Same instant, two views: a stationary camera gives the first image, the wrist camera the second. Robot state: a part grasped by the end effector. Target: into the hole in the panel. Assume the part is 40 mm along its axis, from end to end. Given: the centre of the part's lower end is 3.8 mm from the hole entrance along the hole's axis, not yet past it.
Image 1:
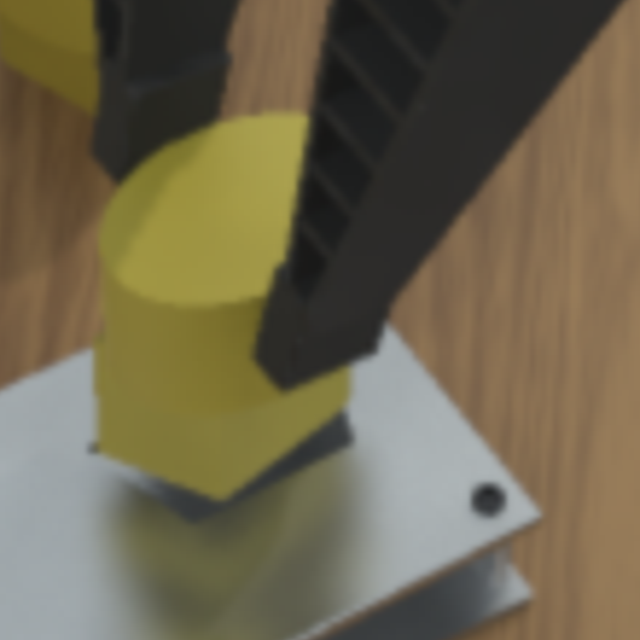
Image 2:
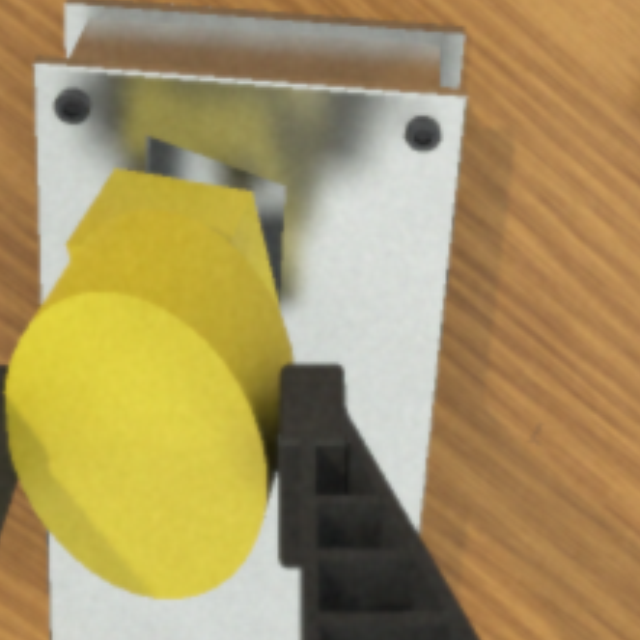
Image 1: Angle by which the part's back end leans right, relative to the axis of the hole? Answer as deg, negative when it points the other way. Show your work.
Leading end at (240, 421)
30 mm back along its center line: (240, 265)
If it were straight, that would be at (236, 284)
The difference has a component of 5.0 px right
At about 7.62 px/mm, that's 5.0 / 7.62 = 0.7 mm
Its back end leans asin(0.7 / 30) = 1° that way, so its leading end points left
Answer: 1

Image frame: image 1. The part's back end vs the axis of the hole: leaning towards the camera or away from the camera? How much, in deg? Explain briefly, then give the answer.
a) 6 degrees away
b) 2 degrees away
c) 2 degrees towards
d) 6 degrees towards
If it were straight, the part would be seen about 37° from end-on
It's seen about 43° from end-on
Its back end leans 43 - 37 = 6° away from the camera, so its leading end points towards the camera
Answer: a

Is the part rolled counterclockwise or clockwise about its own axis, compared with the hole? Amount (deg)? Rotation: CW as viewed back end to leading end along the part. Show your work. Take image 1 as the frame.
Across its leading end, its midline runs from (196, 390) to (284, 453)
Matched to the hole, that would run from (208, 383) to (272, 460)
So it's rolled about 15° counterclockwise
Answer: counterclockwise, 15 degrees
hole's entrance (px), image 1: (240, 436)
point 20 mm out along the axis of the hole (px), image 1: (237, 348)
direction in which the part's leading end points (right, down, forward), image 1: [-0.01, 0.65, 0.76]
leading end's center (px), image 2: (211, 277)
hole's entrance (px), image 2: (213, 262)
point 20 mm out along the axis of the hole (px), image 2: (193, 348)
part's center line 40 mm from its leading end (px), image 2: (136, 449)
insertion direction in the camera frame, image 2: [0.06, -0.42, 0.90]
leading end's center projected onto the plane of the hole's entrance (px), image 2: (215, 262)
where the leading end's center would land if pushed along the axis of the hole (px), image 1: (240, 437)

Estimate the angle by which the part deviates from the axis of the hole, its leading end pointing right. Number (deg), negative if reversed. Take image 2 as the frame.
6

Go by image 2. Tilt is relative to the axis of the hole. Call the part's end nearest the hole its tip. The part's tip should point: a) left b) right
a
